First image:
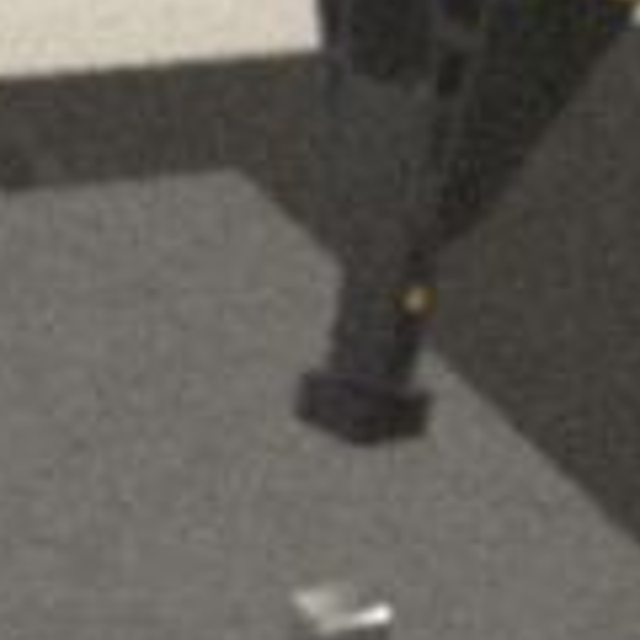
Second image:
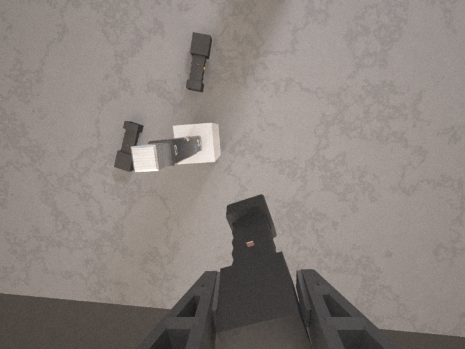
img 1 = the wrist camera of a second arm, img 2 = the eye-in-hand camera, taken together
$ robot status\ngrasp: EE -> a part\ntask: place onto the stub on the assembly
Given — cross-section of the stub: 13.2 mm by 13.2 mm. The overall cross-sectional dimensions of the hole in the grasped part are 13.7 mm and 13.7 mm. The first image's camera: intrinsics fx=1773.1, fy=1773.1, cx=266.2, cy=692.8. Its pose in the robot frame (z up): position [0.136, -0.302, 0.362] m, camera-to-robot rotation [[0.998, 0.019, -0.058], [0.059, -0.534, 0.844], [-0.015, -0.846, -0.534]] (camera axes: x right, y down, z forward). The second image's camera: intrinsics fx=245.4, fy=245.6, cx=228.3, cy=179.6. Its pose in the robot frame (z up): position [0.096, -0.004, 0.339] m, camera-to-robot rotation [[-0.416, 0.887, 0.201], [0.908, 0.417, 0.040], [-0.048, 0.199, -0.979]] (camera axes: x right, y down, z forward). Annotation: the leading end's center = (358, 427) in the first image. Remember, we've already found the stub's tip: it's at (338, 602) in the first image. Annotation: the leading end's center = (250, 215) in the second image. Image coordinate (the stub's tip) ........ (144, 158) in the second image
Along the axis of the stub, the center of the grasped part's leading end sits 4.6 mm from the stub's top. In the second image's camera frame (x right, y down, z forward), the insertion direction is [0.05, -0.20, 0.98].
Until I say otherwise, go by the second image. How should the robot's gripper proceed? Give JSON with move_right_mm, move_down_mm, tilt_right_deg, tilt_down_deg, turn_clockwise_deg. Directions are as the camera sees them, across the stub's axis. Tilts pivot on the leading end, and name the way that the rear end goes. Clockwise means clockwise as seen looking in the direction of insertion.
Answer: {"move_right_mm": -54.5, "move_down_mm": -27.7, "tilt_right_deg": -1, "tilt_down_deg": -11, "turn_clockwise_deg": 16}

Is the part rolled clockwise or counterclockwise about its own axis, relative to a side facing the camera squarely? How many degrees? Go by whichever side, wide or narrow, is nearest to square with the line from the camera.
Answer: Counterclockwise, 13 degrees

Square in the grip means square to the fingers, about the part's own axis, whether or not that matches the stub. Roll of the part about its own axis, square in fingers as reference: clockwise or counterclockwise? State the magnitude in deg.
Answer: Counterclockwise, 15 degrees
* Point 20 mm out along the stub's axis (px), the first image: (338, 493)
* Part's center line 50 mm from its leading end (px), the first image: (408, 167)
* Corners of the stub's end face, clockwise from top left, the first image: (291, 594), (352, 579), (385, 609), (322, 625)
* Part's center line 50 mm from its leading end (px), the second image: (259, 297)
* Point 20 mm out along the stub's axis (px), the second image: (126, 164)
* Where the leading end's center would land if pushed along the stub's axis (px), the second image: (250, 212)
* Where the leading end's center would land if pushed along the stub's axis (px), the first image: (358, 449)

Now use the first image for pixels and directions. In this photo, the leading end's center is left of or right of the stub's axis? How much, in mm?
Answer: Right, 3.4 mm

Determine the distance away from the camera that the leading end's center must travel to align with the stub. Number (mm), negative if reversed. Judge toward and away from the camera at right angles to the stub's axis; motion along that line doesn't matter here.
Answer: -61.0

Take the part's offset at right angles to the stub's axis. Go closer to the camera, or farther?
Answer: Closer.
